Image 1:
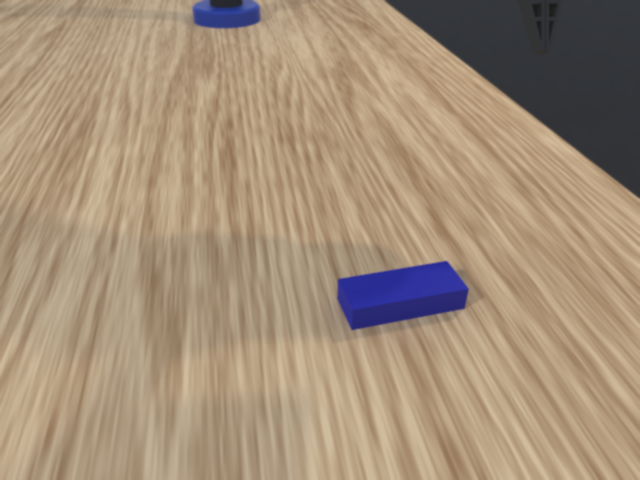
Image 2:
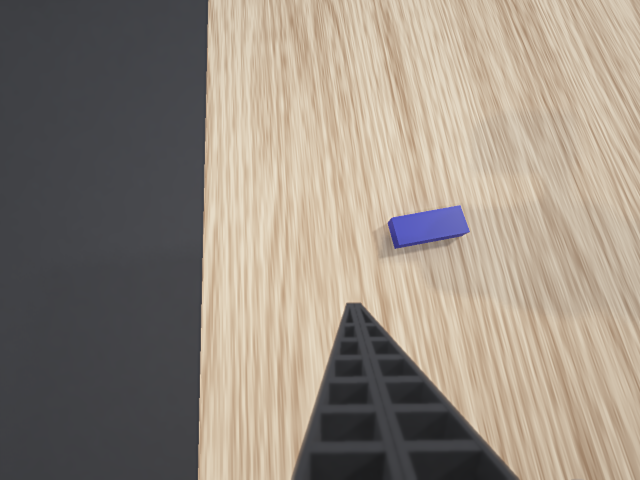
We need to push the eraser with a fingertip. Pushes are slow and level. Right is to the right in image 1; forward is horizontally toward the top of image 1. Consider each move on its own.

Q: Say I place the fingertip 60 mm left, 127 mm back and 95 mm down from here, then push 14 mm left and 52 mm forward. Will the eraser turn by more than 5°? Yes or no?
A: Yes

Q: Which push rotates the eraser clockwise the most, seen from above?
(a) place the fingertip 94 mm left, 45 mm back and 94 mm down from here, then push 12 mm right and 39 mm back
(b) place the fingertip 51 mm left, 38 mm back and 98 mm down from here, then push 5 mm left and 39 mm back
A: (b)

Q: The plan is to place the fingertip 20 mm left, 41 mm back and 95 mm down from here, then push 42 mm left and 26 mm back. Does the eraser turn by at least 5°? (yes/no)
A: no

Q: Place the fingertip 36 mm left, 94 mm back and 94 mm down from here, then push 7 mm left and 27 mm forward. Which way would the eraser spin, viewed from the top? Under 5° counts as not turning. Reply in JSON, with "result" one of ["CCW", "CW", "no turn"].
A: {"result": "CCW"}

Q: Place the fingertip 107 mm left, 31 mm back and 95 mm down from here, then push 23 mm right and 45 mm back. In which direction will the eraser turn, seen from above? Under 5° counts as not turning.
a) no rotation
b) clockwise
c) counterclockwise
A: c

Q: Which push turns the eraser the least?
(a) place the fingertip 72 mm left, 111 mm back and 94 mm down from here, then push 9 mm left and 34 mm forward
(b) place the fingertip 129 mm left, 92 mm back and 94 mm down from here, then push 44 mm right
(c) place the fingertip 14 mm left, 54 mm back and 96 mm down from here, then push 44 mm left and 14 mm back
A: (c)

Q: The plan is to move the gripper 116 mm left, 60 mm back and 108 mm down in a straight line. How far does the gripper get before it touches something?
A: About 160 mm

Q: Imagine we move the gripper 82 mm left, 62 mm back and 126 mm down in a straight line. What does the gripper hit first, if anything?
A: The table

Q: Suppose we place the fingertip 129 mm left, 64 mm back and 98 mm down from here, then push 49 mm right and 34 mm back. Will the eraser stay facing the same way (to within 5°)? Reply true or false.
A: false

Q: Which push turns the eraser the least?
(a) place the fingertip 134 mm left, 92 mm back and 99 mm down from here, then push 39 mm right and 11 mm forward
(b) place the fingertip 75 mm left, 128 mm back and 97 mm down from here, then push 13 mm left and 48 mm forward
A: (a)
